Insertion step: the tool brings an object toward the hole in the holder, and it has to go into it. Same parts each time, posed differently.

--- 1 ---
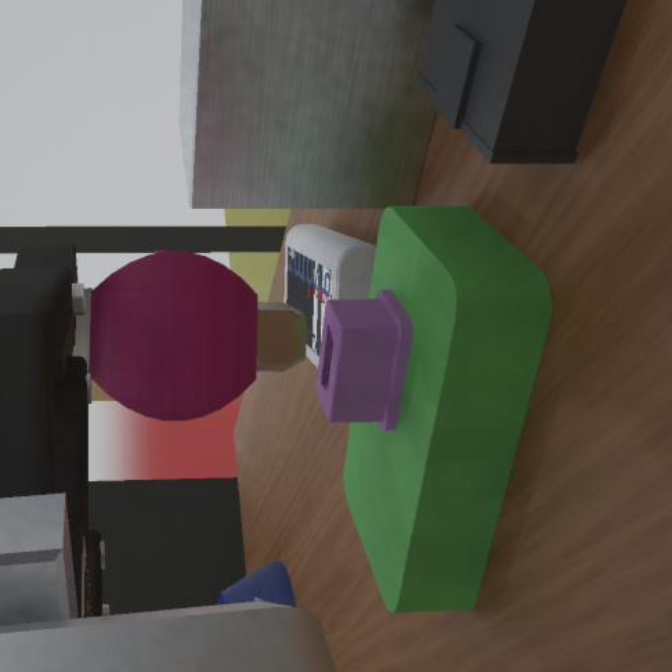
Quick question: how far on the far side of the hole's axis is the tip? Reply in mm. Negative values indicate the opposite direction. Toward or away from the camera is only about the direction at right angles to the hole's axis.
-3
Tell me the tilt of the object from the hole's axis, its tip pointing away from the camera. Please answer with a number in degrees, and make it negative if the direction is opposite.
1.2
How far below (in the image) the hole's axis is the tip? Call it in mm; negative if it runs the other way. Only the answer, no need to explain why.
-5
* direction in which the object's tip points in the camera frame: [1.00, 0.03, 0.09]

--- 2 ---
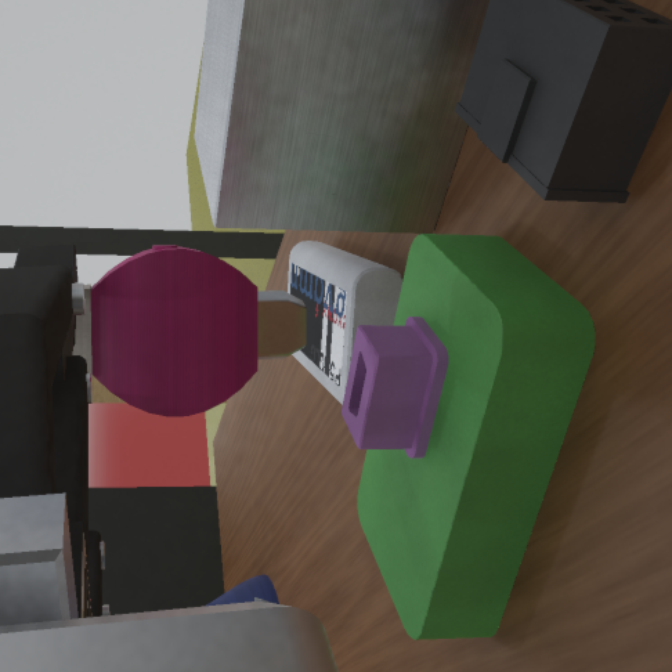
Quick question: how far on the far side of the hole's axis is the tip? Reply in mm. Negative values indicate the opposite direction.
-1
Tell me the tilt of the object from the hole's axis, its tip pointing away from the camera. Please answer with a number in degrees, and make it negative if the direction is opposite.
-0.9
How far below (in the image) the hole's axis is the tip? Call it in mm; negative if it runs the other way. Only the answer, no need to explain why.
-13
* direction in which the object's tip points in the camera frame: [0.99, -0.01, 0.11]

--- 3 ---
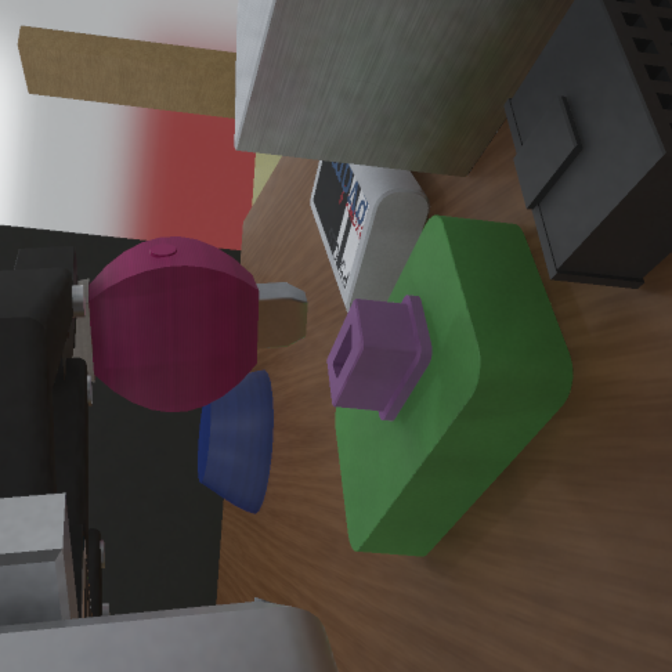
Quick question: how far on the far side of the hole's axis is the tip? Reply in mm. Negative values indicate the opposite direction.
-9
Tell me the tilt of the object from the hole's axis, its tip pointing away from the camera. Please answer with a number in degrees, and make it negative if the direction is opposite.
0.3
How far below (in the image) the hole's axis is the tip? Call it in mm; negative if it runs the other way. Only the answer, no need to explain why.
-7
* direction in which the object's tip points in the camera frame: [0.99, -0.06, 0.09]

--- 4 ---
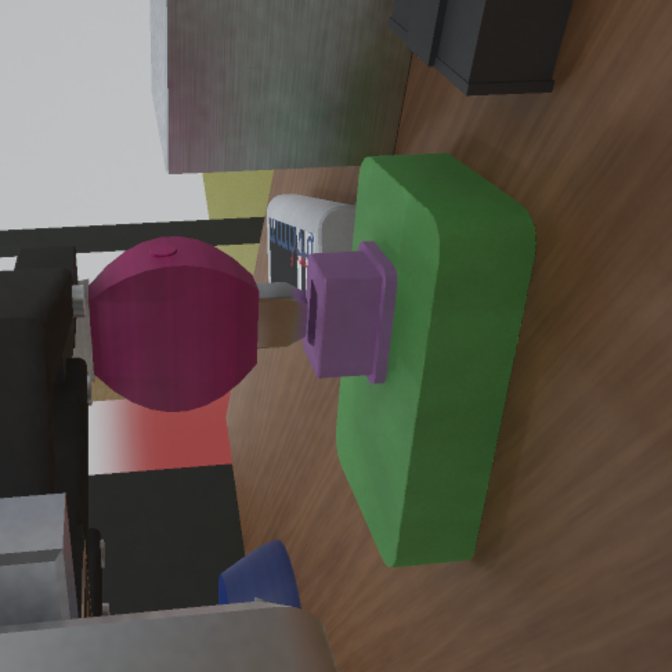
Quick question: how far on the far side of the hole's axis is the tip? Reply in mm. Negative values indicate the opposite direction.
0
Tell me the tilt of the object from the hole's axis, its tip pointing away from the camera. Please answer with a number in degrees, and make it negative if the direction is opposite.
0.0
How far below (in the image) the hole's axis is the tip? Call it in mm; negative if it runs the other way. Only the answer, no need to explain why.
0
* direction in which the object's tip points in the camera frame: [0.99, -0.06, 0.09]

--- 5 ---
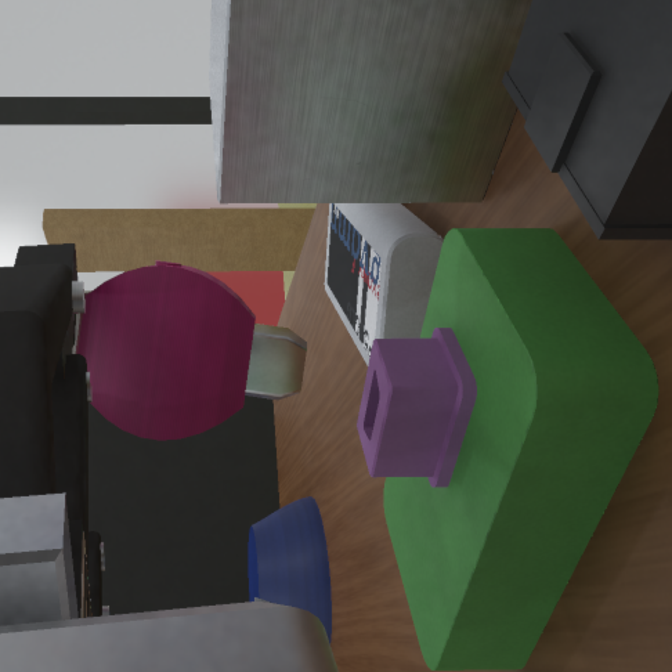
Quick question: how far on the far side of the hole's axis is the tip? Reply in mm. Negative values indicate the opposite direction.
9
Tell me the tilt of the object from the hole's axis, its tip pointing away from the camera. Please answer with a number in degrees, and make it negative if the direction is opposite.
-5.3
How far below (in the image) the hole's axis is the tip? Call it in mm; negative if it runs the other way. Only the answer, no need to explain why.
-8
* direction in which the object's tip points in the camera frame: [0.99, 0.14, -0.10]

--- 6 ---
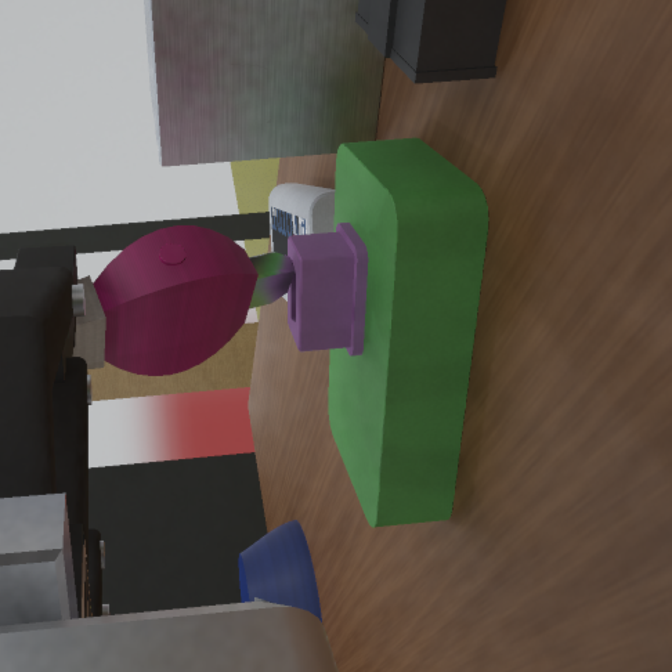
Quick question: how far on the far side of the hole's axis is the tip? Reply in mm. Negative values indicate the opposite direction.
-1
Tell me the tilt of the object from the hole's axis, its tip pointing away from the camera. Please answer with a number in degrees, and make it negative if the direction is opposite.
14.8
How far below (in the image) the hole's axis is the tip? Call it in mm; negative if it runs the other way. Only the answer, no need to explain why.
-4
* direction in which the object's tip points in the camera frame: [0.93, -0.21, 0.30]

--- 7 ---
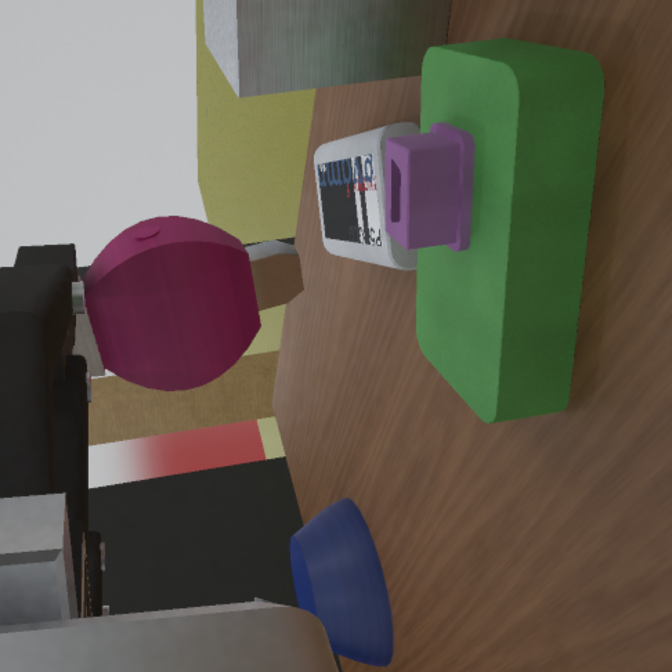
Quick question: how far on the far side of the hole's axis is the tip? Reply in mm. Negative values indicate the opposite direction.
-13
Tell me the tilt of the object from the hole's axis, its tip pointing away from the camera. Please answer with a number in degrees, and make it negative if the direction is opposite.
-0.2
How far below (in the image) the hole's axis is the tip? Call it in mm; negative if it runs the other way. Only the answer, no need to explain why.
14
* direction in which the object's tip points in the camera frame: [0.96, -0.26, 0.08]

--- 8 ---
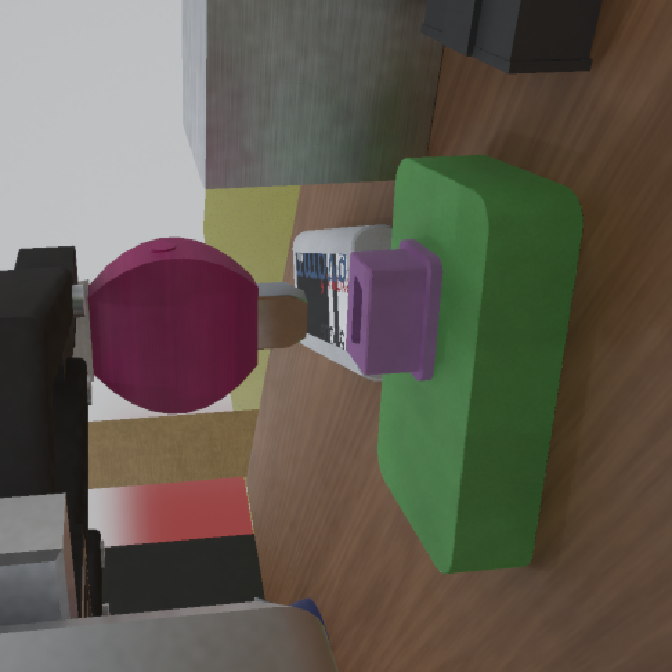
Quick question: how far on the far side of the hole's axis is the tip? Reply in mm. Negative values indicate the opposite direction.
0
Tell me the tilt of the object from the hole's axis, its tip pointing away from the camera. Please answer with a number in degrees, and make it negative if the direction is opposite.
-0.3
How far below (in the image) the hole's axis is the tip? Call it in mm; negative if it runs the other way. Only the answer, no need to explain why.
0
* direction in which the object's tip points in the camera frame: [1.00, -0.06, 0.08]
